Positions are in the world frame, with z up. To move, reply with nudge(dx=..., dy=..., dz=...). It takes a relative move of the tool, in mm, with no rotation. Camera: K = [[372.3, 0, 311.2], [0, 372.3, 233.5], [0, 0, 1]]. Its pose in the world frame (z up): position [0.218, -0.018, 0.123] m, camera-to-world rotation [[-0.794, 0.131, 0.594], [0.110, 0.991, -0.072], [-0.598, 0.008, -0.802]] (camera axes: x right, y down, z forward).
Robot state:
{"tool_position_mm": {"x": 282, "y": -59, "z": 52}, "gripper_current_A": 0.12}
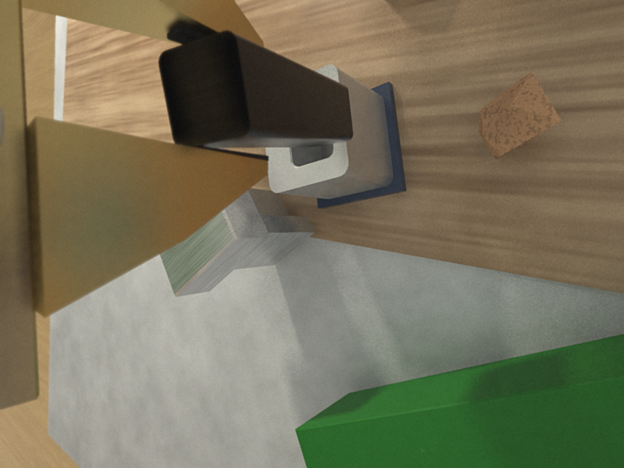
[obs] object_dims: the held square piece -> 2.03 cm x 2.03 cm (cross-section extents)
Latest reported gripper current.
0.12 A

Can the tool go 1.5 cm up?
nudge(dx=0, dy=0, dz=15)

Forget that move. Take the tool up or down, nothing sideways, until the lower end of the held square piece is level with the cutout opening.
nudge(dx=0, dy=0, dz=-13)
